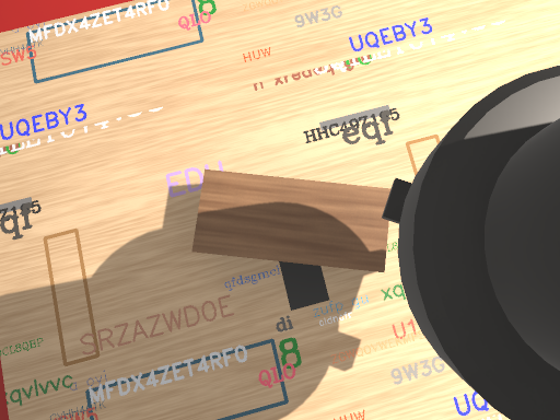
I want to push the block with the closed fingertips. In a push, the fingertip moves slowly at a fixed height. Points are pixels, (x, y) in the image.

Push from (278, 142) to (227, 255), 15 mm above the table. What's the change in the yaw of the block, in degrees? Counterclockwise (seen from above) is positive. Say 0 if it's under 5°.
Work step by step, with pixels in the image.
In the image, it goes mostly down.
The center of mass is at (296, 223).
The push's line passes left of the center of mass.
Pushing down, left of the center of mass, turns it counterclockwise.
Answer: 49
